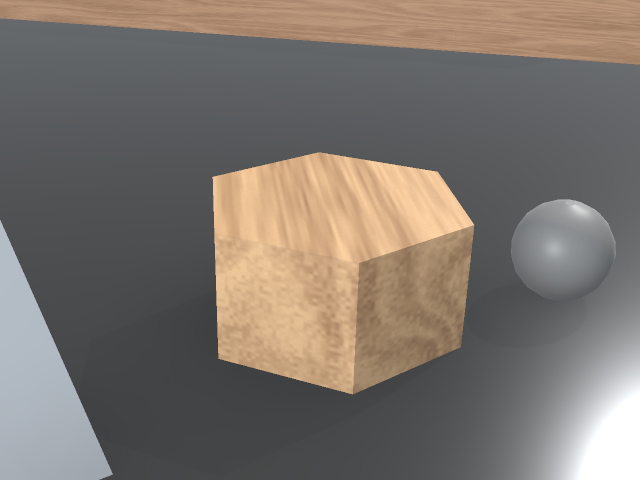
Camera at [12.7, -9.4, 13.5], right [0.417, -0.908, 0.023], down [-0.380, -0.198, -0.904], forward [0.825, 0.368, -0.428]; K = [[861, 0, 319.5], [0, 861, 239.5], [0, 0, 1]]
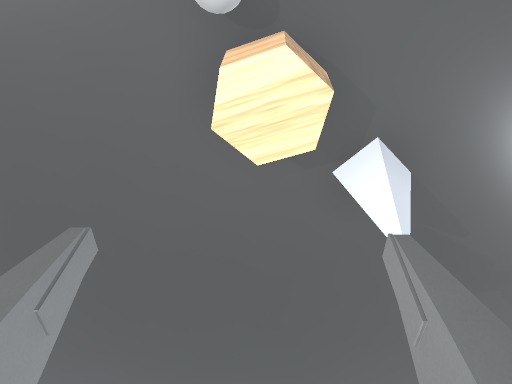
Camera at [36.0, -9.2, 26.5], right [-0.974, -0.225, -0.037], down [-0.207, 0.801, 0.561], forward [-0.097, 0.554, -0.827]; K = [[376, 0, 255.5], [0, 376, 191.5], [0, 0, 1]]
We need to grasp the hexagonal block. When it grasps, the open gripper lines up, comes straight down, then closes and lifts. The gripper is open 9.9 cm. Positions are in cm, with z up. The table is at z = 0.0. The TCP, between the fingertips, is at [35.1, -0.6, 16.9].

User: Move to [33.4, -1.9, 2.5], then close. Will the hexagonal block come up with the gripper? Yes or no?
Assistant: Yes

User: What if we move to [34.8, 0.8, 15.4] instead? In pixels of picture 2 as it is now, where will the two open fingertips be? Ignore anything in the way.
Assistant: [115, 240] and [365, 246]

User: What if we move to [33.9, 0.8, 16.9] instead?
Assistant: [128, 272] and [399, 279]

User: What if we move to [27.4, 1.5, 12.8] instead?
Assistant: [288, 245] and [495, 250]

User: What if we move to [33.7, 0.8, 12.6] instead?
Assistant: [160, 205] and [376, 209]

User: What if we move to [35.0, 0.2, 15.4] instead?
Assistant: [111, 228] and [367, 234]

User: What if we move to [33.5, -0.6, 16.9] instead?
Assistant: [141, 247] and [428, 254]

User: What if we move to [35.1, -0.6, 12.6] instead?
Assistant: [132, 174] and [360, 178]

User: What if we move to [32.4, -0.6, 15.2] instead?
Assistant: [181, 223] and [440, 229]
